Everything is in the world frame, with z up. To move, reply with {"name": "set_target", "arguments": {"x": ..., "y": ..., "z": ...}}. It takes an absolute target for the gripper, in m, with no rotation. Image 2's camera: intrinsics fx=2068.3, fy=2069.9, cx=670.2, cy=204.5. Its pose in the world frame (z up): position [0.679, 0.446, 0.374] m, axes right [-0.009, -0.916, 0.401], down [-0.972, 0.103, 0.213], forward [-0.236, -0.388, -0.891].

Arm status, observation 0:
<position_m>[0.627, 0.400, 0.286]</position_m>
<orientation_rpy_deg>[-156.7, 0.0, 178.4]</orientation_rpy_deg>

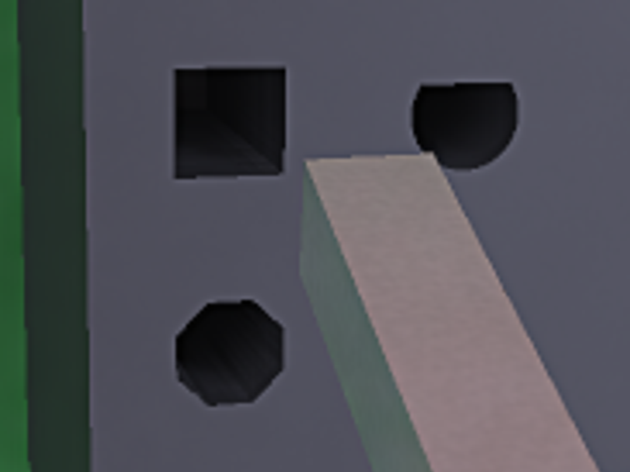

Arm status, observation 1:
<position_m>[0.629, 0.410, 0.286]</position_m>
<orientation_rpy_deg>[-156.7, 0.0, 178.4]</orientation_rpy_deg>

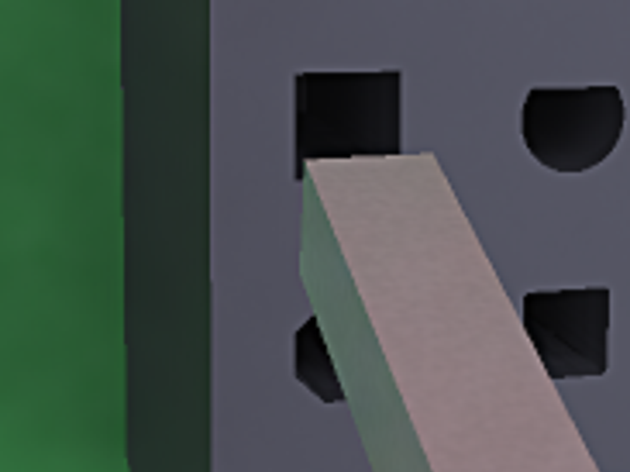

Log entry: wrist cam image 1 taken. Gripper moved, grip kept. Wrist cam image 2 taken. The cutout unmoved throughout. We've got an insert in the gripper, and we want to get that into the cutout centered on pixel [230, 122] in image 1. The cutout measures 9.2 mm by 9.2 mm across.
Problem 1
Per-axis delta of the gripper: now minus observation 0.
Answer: [0.002, 0.010, 0.000]
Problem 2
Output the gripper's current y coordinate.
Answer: 0.410 m
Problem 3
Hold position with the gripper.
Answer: {"name": "set_target", "arguments": {"x": 0.629, "y": 0.410, "z": 0.286}}
